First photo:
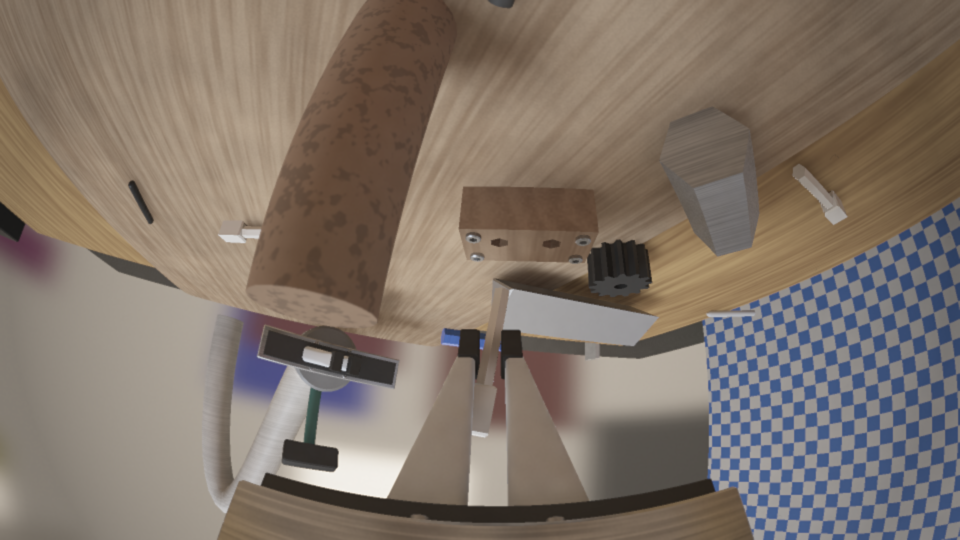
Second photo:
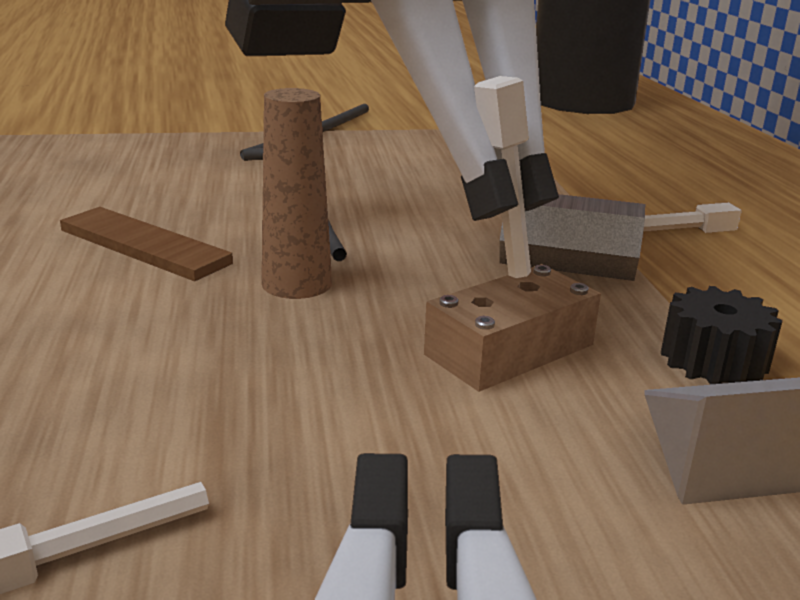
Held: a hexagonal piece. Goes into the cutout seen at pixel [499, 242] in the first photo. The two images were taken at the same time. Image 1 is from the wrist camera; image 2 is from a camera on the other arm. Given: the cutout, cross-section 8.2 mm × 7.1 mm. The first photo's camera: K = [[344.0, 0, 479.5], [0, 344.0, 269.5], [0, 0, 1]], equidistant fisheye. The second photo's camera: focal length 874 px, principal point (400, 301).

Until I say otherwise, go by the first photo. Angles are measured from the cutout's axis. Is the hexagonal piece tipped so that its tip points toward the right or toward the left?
Its tip points toward the right.
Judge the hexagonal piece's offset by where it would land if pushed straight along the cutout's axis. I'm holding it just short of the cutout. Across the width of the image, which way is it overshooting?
To the right.
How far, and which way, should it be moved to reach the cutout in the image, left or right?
2.1 mm left
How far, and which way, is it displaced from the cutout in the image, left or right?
2.1 mm right
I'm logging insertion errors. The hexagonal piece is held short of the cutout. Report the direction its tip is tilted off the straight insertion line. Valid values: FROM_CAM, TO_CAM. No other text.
FROM_CAM
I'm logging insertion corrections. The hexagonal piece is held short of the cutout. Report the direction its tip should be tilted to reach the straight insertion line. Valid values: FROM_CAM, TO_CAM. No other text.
TO_CAM
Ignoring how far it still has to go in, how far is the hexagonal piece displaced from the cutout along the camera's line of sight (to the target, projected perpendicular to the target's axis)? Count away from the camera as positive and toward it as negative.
+14.6 mm
